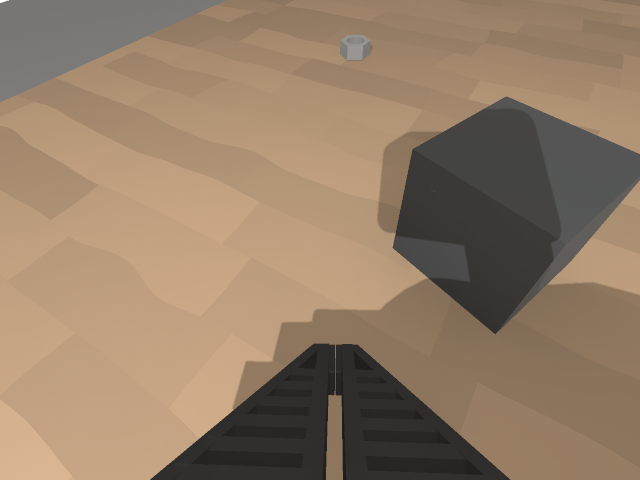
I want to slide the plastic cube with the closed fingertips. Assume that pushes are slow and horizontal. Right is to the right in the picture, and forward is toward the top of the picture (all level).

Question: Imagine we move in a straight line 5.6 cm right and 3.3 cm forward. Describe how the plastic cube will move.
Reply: It slides, and turns counterclockwise by about 20° (seen from above).
